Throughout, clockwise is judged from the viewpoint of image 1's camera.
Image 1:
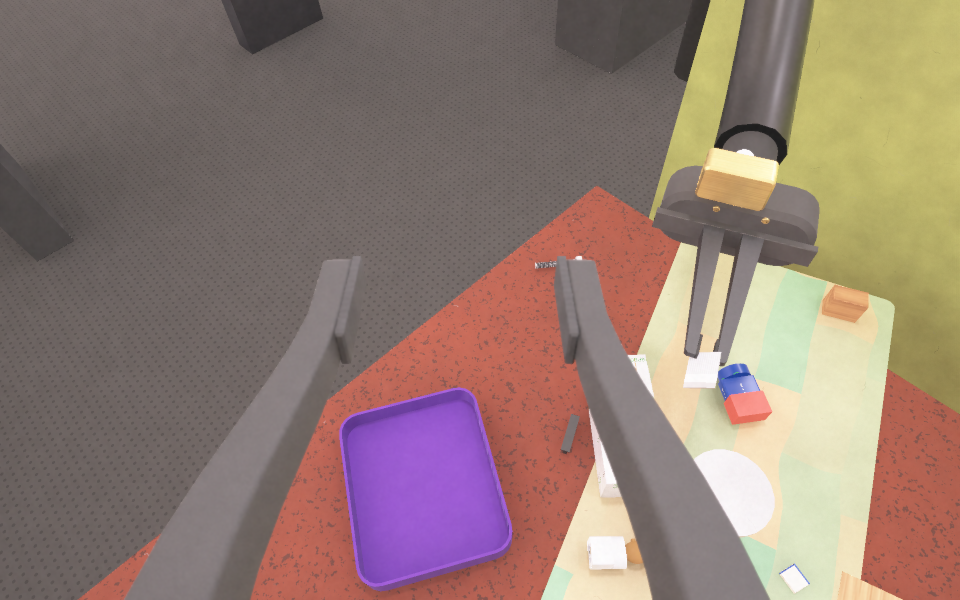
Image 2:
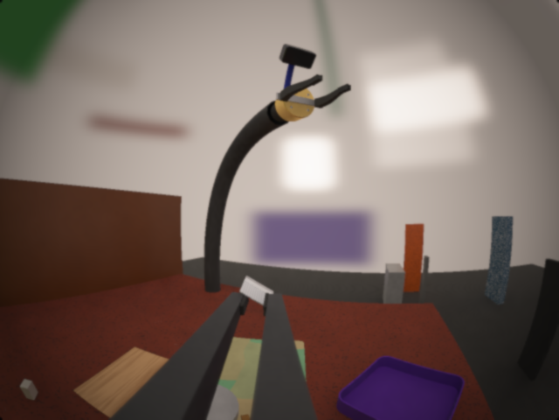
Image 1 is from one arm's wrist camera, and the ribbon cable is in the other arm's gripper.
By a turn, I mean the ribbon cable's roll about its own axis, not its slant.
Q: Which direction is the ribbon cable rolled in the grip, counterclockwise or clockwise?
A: Counterclockwise
